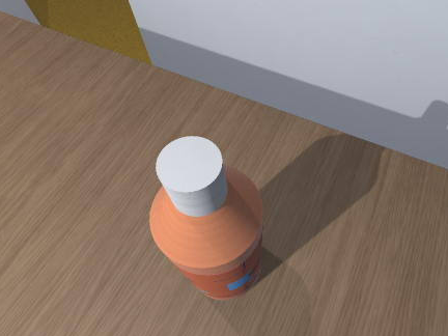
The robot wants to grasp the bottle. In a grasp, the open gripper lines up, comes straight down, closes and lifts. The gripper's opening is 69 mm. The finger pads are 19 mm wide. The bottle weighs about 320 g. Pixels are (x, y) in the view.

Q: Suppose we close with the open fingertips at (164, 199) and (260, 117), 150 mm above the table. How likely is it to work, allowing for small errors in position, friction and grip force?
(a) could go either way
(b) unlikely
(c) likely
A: a
